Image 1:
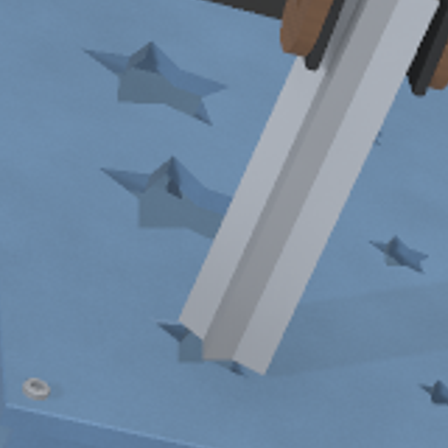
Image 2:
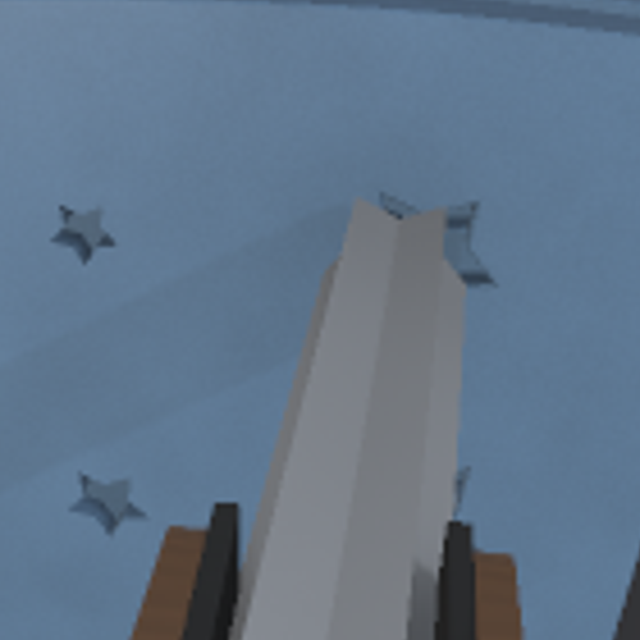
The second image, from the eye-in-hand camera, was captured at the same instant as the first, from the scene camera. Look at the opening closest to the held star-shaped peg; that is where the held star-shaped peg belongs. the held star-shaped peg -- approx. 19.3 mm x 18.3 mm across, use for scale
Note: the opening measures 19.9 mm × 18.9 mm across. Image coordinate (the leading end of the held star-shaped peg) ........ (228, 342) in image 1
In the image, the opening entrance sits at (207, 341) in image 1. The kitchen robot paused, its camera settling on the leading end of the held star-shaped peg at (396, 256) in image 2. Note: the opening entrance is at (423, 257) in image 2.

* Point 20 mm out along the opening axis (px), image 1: (243, 253)
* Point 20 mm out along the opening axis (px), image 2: (420, 333)
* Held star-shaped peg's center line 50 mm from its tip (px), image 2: (357, 488)
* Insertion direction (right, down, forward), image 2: [0.10, -0.60, 0.79]
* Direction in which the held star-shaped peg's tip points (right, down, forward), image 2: [0.13, -0.60, 0.79]
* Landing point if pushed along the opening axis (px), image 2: (397, 252)
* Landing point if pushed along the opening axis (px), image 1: (226, 347)
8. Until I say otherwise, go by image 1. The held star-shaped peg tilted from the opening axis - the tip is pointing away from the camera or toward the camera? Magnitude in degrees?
Toward, 1 degree
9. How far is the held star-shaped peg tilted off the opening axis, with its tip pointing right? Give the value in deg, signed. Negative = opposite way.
-2
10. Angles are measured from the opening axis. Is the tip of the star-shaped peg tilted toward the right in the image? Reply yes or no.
no
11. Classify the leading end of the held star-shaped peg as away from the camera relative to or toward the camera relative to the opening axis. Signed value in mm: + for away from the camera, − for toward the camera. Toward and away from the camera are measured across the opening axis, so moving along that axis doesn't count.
1
